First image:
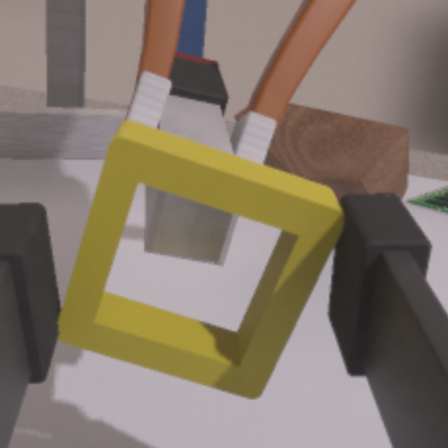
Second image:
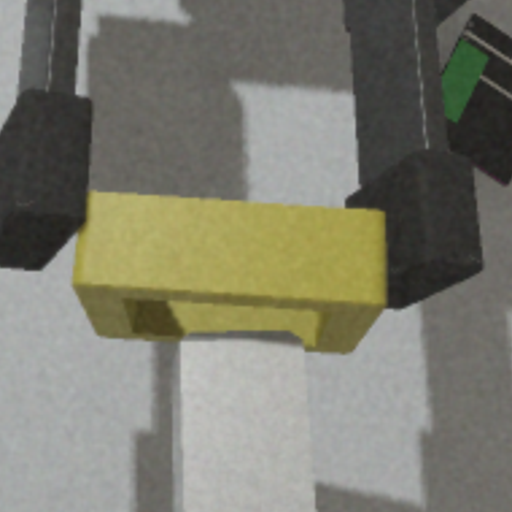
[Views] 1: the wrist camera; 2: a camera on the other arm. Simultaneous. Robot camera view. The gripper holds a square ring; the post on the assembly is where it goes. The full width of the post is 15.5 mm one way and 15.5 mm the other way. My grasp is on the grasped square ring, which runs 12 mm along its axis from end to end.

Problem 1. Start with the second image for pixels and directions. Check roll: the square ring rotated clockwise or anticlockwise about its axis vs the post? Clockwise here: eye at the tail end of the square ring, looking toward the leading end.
Clockwise

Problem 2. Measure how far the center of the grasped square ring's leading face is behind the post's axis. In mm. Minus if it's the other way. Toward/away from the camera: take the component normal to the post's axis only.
3

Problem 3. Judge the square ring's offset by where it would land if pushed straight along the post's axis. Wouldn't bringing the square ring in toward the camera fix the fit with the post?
Yes

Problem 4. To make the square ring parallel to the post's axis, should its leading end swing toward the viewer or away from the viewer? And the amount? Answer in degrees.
3° toward

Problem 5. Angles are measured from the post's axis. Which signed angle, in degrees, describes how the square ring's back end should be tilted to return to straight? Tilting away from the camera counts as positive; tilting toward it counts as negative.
+3°

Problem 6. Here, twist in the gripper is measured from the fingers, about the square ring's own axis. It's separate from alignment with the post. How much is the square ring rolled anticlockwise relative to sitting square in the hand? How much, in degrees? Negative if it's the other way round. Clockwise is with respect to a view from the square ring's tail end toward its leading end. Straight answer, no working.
-20

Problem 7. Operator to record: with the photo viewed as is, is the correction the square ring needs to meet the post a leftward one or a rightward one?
Rightward

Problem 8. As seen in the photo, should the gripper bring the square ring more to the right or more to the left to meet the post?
It should bring it more to the right.
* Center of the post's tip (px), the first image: (194, 227)
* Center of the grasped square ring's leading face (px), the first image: (193, 251)
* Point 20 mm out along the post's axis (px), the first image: (201, 286)
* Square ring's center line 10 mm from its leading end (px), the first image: (192, 276)
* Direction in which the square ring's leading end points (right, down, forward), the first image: [0.05, -0.45, 0.89]
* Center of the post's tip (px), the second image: (233, 342)
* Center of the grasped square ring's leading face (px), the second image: (225, 323)
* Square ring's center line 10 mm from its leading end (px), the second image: (229, 249)
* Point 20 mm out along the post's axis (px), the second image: (227, 195)
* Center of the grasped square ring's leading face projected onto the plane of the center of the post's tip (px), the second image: (226, 347)
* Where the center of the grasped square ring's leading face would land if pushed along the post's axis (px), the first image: (192, 243)
